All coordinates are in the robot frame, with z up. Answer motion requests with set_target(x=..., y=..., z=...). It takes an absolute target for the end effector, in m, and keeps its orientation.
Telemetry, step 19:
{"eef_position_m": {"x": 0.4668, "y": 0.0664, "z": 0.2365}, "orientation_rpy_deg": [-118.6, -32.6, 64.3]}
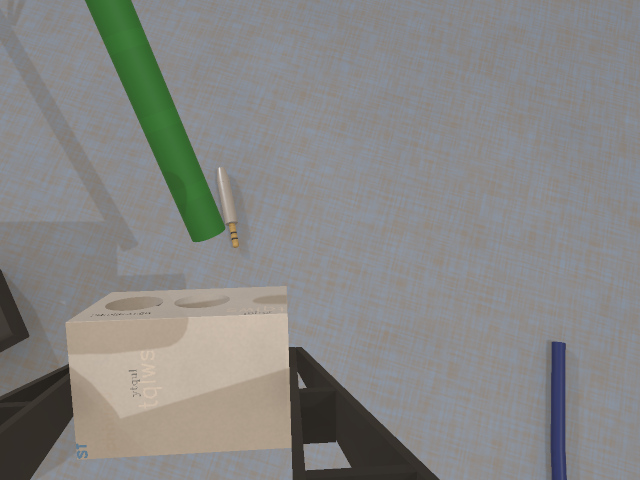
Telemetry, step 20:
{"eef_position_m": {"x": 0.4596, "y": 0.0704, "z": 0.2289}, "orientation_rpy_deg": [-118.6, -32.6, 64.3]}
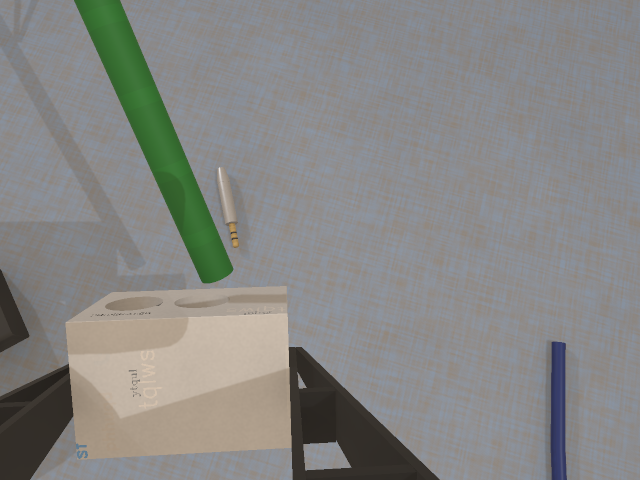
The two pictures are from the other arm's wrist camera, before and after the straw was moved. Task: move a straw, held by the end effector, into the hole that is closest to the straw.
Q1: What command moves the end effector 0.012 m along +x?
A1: set_target(x=0.4716, y=0.0704, z=0.2289)
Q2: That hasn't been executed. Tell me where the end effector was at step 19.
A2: {"x": 0.4668, "y": 0.0664, "z": 0.2365}
